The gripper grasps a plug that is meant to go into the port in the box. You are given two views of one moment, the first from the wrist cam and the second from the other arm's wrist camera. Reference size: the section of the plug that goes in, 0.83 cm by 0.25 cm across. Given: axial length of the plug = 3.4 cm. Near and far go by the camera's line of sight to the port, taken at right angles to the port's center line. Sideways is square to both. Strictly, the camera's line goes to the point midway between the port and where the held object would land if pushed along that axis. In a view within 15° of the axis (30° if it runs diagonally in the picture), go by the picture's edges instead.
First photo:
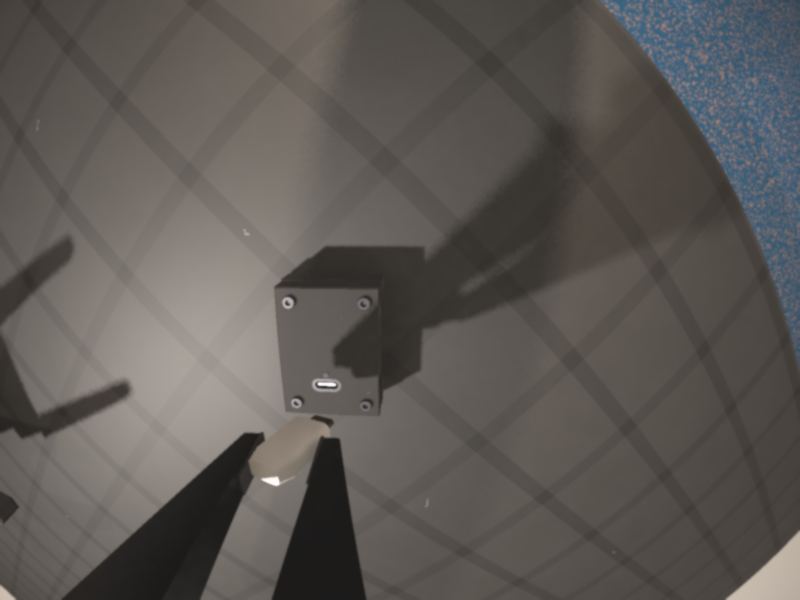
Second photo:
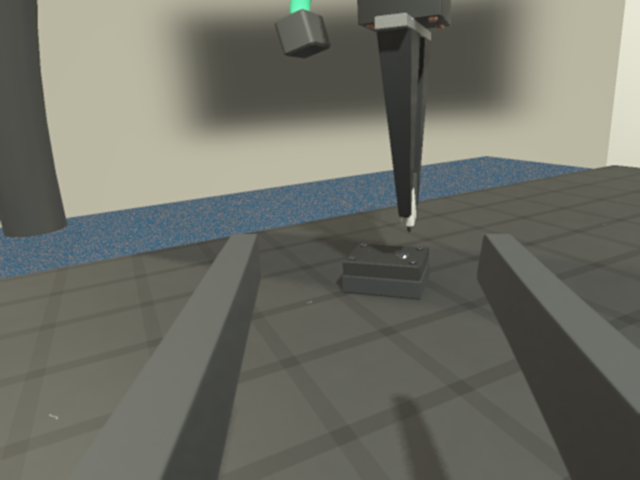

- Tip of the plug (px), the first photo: [324, 419]
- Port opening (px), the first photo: [326, 385]
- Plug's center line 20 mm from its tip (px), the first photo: [290, 449]
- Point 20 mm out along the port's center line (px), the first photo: [316, 411]
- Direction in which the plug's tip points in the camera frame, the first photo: [0.37, -0.23, 0.90]
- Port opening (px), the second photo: [404, 255]
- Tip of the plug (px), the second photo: [409, 228]
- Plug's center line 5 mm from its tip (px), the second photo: [409, 222]
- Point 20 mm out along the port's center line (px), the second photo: [403, 227]
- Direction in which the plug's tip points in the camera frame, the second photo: [0.19, 0.78, 0.60]
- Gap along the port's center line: 0.0188 m
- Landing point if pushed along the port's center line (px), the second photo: [410, 255]
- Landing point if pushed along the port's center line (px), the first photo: [332, 393]

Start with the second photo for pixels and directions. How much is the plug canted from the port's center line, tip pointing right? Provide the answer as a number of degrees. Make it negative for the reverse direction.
5

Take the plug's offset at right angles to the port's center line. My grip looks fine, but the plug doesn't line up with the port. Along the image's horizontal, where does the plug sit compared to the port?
To the right of it.

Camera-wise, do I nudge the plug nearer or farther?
nearer

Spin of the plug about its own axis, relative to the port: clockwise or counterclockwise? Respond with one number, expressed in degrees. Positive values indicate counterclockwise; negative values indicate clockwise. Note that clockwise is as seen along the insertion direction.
1

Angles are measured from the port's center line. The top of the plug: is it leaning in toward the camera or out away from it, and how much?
In toward the camera, 21 degrees

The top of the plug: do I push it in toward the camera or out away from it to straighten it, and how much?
Out away from the camera, 21 degrees
